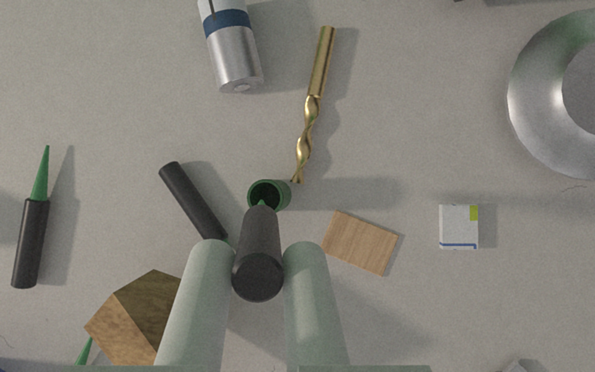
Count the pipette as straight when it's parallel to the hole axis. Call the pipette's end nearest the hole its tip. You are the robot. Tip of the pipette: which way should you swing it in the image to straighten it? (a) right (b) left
a
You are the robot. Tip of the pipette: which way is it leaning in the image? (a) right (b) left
b
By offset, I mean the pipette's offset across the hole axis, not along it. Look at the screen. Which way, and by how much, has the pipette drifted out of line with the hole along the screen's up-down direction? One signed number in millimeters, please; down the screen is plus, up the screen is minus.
+1.3 mm
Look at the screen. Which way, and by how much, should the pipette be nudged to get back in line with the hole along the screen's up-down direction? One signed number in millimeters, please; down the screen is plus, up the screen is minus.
-1.3 mm
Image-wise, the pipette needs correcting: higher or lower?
Higher
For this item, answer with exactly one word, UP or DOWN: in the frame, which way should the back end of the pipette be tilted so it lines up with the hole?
UP
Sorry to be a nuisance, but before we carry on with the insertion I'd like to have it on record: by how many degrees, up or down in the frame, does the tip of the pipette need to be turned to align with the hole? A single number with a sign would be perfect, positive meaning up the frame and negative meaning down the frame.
-10°
